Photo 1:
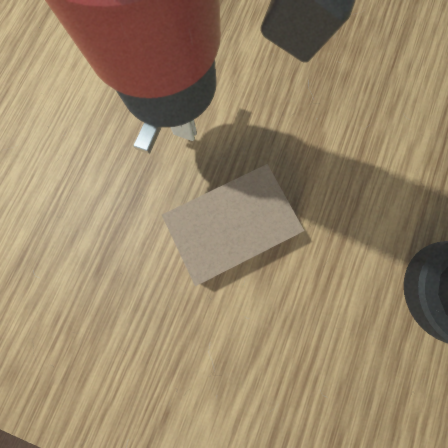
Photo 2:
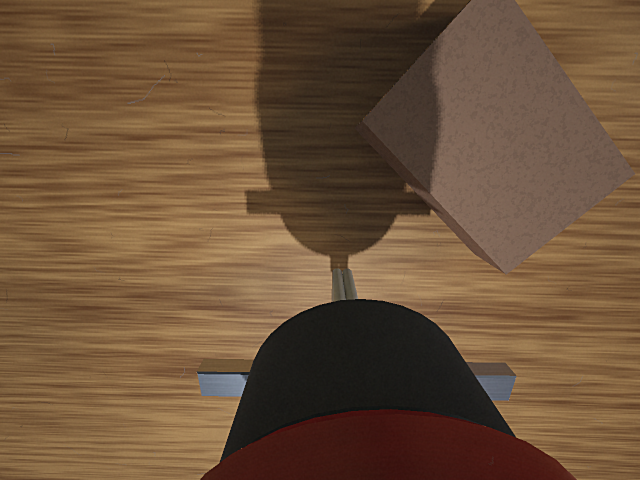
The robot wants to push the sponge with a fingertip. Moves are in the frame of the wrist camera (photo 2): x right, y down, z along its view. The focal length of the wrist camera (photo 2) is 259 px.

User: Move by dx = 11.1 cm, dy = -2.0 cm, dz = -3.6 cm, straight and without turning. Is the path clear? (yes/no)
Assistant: yes
